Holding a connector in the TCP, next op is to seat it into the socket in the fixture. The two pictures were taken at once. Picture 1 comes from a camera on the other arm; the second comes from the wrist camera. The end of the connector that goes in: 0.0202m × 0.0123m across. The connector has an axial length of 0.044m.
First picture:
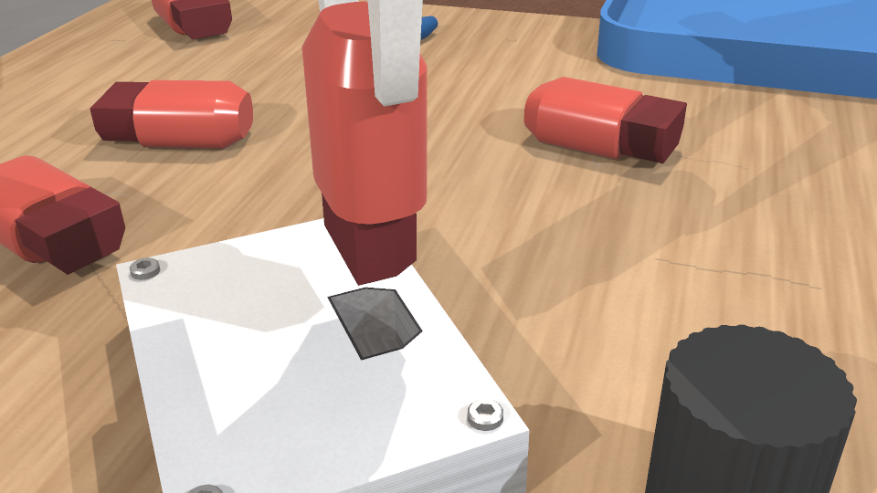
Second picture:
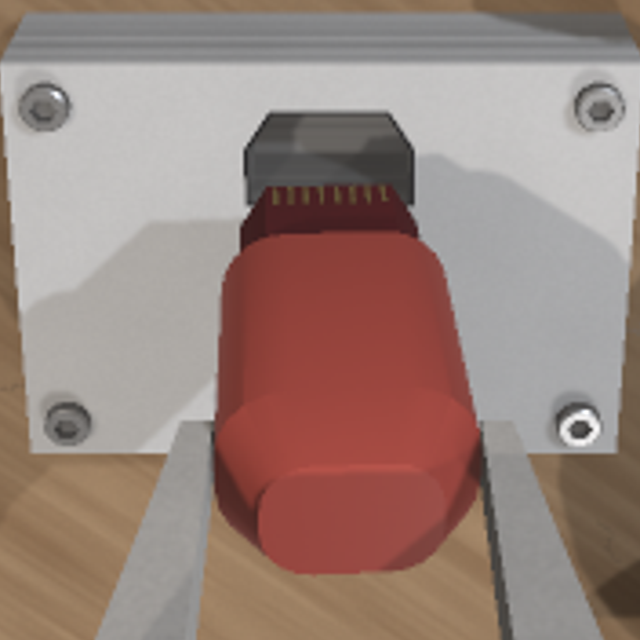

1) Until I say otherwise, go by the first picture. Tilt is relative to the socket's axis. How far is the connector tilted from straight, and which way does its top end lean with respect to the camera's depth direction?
3 degrees, top end toward the camera
